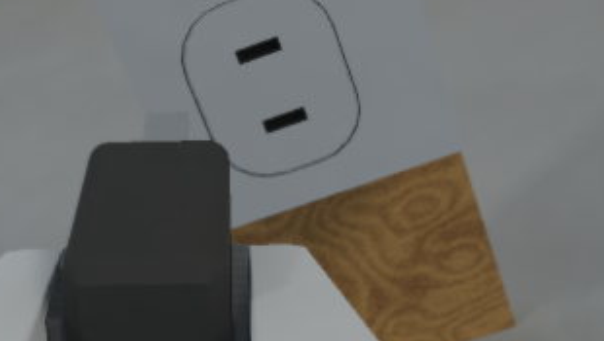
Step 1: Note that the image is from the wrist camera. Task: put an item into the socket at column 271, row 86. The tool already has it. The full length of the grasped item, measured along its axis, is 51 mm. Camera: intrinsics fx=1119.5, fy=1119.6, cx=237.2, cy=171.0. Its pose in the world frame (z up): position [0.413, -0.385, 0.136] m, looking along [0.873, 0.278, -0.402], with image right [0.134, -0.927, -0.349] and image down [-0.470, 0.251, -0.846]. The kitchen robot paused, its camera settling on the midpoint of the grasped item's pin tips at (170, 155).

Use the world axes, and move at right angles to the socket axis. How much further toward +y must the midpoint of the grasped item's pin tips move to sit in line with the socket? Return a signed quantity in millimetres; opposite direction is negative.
-16.3
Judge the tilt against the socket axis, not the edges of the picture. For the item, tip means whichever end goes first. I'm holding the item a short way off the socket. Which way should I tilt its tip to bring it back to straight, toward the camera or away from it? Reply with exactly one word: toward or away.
away
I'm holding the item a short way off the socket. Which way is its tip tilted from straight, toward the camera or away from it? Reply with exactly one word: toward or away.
toward
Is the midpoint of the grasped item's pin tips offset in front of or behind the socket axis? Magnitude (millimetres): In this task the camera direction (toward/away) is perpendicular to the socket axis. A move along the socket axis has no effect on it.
behind, 4.8 mm
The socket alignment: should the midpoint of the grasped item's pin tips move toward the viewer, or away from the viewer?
toward
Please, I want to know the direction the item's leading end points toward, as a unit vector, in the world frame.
[0.99, 0.14, 0.03]
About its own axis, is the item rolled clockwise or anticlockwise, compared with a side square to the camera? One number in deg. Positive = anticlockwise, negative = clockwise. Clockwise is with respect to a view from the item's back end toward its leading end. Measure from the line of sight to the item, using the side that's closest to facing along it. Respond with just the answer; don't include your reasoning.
8.2
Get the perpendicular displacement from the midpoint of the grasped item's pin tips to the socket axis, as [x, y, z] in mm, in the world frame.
[2.7, -16.3, -0.9]
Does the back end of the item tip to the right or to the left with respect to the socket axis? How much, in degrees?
left, 0.7 degrees
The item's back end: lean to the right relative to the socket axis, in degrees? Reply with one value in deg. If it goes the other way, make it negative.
-0.7
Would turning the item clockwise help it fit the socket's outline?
No.
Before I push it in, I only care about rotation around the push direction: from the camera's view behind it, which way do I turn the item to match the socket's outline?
Counterclockwise
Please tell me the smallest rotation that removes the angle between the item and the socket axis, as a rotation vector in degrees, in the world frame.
[0, 2, 1]
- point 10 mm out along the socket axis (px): (274, 109)
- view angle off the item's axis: 26.4 degrees
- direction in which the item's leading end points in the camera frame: [-0.01, -0.46, 0.89]
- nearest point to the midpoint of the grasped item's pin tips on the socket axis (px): (276, 123)
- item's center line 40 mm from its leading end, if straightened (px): (157, 295)
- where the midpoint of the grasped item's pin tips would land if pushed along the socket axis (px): (173, 115)
